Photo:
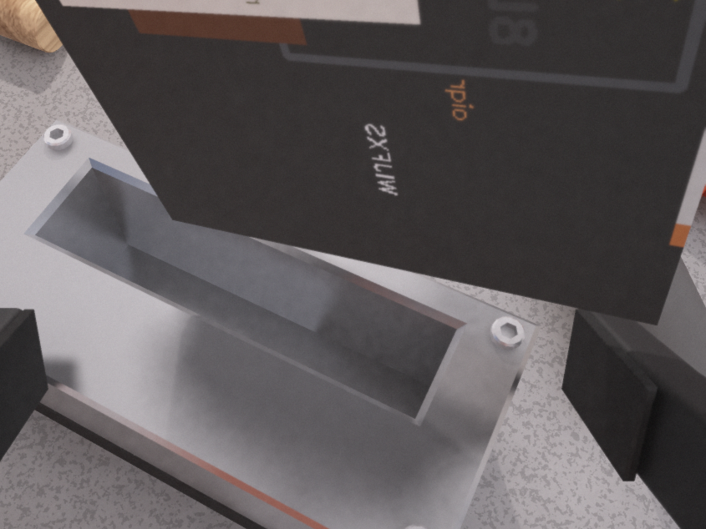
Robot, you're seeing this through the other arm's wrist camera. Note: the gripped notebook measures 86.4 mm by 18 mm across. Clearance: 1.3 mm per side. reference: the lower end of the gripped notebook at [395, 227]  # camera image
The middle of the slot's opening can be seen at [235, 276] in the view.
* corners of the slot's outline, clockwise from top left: [90, 163], [458, 326], [416, 416], [32, 231]
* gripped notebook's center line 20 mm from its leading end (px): [377, 144]
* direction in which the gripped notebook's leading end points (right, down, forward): [0.24, 0.55, 0.80]
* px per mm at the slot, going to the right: 4.9
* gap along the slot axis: 20.2 mm
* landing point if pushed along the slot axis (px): [385, 283]
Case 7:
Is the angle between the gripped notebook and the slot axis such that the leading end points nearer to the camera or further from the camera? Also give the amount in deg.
7.1 deg nearer
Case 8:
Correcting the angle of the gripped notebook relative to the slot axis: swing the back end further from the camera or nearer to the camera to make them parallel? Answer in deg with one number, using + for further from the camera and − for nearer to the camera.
-7.1
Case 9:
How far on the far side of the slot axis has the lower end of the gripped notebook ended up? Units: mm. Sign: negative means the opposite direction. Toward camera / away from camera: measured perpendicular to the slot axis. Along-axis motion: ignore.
-2.5
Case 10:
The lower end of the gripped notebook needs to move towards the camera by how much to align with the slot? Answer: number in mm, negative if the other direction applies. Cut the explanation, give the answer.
-2.5
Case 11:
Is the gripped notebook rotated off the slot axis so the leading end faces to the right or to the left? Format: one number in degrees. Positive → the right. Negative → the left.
12.8
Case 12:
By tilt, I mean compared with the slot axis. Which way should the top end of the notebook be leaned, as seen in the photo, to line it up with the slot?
Right
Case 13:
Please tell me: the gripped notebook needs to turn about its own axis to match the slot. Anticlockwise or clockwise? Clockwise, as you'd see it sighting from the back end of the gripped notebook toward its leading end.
clockwise
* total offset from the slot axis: 30.6 mm
